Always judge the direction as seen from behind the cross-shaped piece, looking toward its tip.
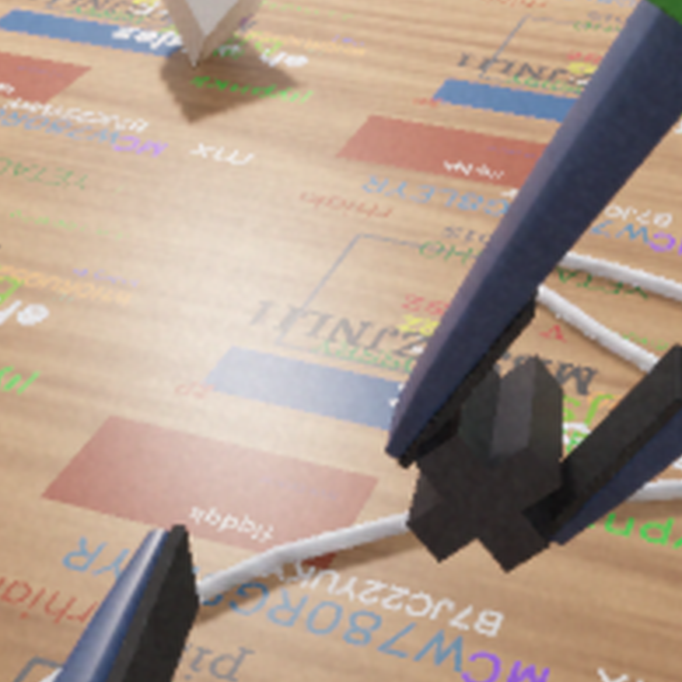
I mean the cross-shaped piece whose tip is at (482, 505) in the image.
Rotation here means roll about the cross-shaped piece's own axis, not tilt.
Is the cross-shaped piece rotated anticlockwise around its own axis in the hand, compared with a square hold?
Yes

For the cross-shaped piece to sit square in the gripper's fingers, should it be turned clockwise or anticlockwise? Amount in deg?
Clockwise, 20 degrees
